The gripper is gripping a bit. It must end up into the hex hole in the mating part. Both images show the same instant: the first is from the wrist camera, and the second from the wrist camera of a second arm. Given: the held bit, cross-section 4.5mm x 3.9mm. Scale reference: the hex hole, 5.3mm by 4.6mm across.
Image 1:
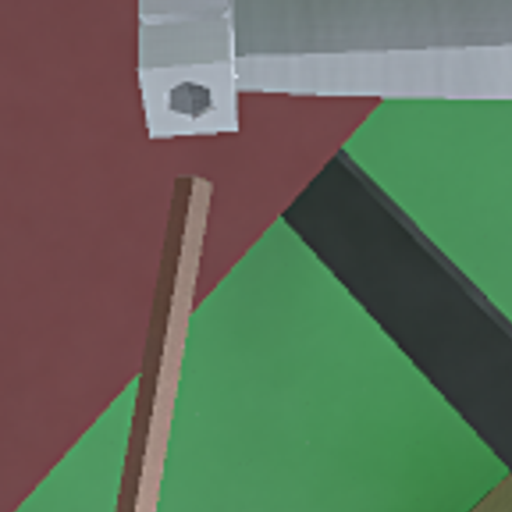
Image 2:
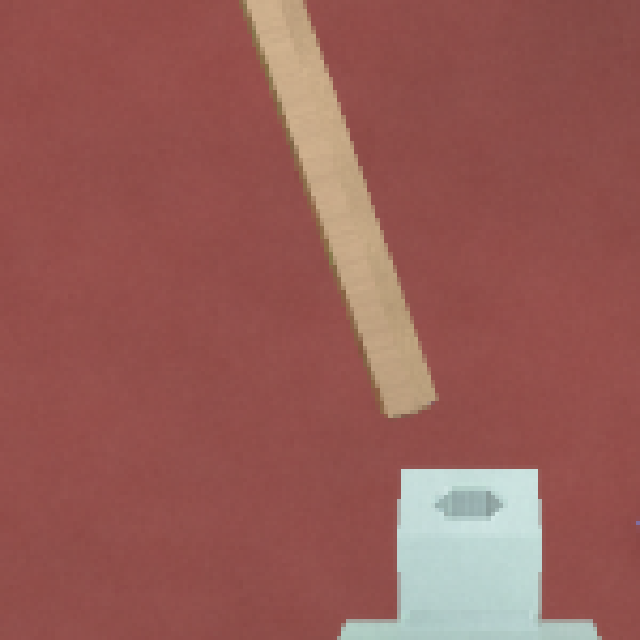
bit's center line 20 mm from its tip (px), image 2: x=321, y=148

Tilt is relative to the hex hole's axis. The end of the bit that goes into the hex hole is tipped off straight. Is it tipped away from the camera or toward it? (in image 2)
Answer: toward

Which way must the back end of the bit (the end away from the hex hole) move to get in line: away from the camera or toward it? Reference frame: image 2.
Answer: Toward it
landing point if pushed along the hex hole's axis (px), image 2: x=411, y=501

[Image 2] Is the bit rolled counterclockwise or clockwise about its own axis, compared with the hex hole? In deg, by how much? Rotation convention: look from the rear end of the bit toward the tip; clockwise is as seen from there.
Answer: clockwise, 9°
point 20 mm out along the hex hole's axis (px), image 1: x=191, y=251

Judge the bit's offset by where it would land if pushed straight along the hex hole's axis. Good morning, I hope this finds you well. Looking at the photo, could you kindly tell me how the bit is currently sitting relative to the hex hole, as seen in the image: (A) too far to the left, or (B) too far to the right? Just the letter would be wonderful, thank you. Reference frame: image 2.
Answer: A

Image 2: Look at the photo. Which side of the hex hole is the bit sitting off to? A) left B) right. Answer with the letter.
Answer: A
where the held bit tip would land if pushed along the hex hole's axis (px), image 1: x=193, y=128
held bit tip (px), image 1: x=193, y=182
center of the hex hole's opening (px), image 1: x=188, y=100
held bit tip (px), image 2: x=410, y=409
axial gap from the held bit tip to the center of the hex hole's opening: 7.6 mm
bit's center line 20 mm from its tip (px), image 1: x=161, y=365

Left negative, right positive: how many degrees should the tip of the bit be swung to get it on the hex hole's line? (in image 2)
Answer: -18°
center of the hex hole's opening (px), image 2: x=469, y=501
